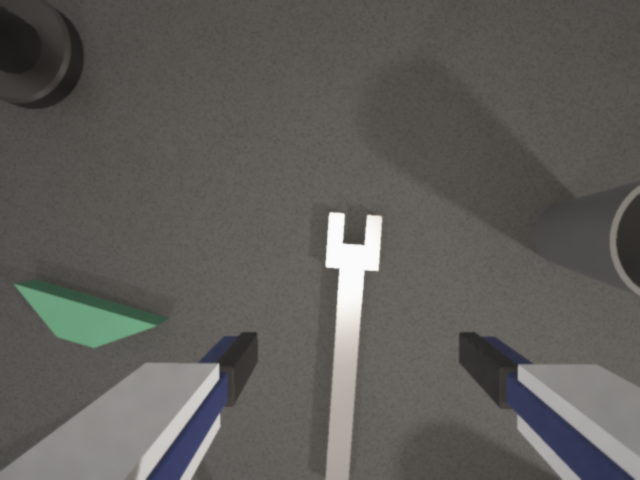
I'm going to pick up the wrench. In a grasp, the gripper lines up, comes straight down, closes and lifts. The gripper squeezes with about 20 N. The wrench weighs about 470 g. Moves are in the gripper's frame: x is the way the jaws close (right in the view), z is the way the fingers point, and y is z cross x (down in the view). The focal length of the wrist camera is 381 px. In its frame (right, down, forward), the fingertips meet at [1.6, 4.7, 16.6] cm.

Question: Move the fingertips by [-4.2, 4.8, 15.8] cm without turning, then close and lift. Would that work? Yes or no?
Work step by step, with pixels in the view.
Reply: Open fingertips: [246, 342] and [347, 342]
Their height above the table: 0.6 cm
Way in: a finger hits the wrench at [348, 350].
Answer: No

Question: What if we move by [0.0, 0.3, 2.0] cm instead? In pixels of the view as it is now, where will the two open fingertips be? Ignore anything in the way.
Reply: [266, 340] and [445, 340]
